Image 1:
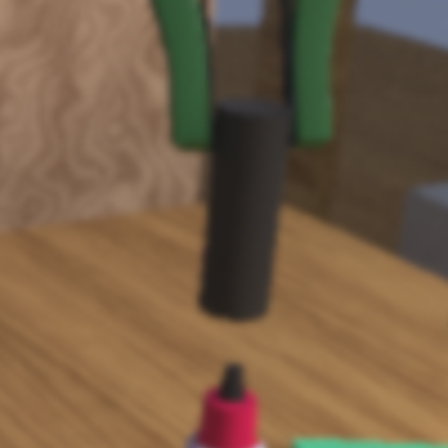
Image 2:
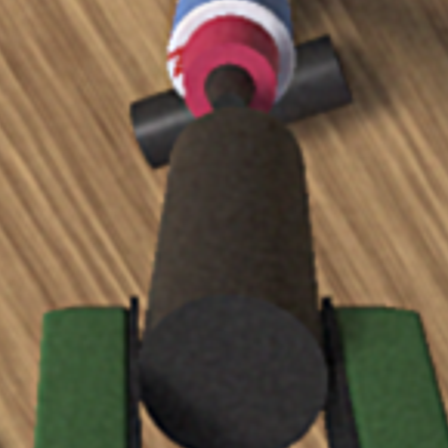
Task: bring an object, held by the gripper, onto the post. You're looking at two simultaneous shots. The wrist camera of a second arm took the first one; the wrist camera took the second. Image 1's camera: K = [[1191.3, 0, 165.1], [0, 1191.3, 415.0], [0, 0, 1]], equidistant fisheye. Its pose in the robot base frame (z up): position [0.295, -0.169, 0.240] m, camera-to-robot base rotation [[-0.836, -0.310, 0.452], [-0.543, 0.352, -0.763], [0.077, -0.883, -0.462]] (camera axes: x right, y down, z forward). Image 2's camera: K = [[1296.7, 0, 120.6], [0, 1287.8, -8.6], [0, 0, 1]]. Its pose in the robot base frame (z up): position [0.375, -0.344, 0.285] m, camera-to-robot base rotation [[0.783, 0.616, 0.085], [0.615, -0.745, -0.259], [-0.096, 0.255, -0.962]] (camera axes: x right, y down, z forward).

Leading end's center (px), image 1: (233, 308)
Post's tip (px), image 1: (234, 365)
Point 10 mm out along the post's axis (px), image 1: (239, 326)
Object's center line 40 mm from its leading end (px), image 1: (251, 139)
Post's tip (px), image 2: (228, 108)
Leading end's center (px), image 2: (236, 169)
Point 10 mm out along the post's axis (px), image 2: (227, 135)
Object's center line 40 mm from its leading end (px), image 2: (232, 336)
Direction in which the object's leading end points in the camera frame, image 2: [0.10, -0.26, 0.96]
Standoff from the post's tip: 13.0 mm
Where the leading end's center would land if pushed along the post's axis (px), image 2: (237, 131)
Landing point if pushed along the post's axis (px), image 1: (227, 359)
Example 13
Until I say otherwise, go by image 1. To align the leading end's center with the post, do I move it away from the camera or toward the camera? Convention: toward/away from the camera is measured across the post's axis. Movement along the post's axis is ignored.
Toward
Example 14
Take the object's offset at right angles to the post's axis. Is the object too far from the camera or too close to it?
Too far from the camera, by 2.9 mm.
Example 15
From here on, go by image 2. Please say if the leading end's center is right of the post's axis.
Yes
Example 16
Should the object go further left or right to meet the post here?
left
